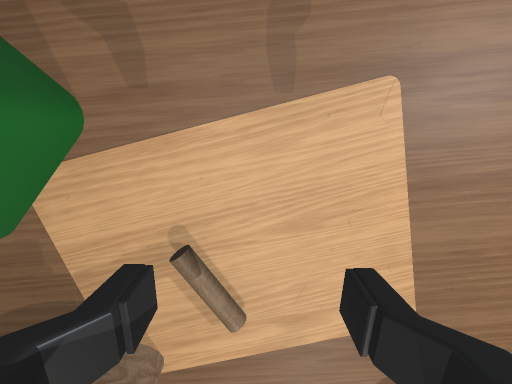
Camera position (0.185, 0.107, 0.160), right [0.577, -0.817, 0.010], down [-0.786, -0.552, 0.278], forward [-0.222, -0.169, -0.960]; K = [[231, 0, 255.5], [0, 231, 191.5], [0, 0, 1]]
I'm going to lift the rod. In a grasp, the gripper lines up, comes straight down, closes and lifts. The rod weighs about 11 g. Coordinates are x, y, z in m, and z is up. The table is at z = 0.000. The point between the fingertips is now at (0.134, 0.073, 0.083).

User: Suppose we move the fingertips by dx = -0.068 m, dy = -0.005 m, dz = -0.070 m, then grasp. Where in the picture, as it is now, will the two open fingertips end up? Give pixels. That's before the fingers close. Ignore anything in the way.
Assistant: (156, 290) and (253, 291)

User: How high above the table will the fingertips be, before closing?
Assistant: 0.013 m

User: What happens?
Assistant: It slips out of the fingers as they lift.
